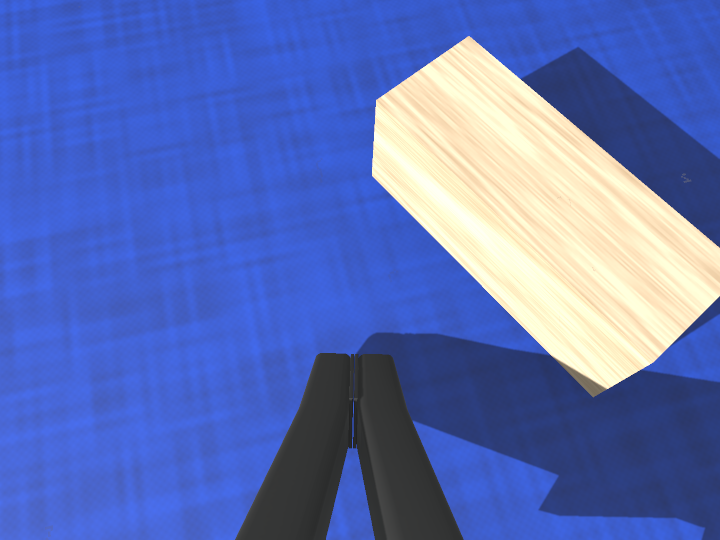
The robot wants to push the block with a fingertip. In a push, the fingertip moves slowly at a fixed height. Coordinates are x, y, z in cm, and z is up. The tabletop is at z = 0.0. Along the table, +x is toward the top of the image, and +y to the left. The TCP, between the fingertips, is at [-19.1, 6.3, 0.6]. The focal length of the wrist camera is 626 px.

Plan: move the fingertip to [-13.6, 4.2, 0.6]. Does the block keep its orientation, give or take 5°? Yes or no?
No

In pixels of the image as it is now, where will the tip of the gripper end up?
[436, 171]

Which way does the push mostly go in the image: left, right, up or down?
up

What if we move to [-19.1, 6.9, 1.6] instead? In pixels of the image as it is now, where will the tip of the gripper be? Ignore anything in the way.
[325, 366]
